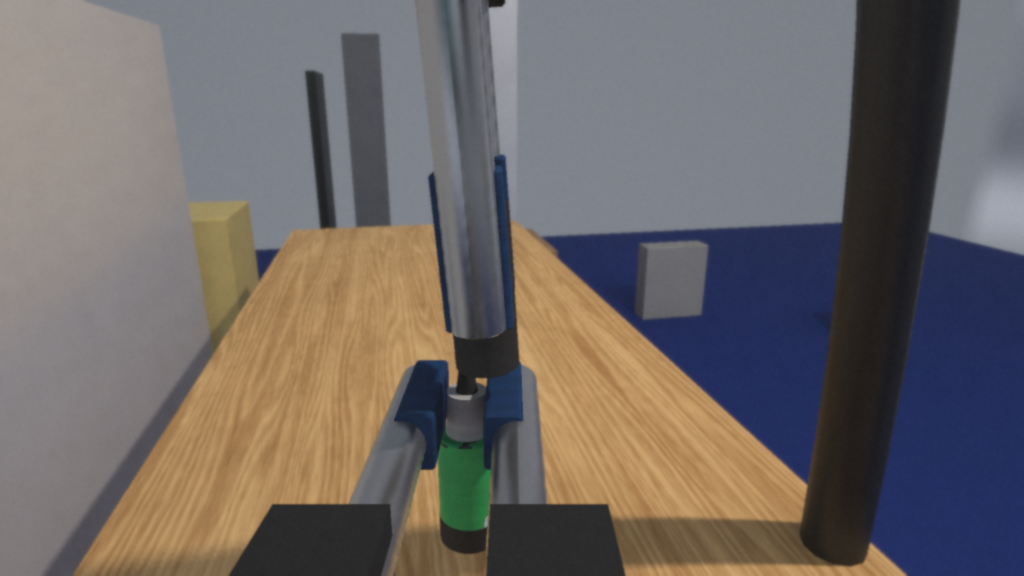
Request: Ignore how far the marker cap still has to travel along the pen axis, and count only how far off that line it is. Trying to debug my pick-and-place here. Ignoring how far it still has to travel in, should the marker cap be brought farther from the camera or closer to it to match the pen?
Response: Farther
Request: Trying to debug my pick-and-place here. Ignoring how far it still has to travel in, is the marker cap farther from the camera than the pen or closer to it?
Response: Closer
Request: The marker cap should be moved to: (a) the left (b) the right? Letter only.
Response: a
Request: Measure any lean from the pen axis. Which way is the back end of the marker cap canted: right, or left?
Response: It's canted left.
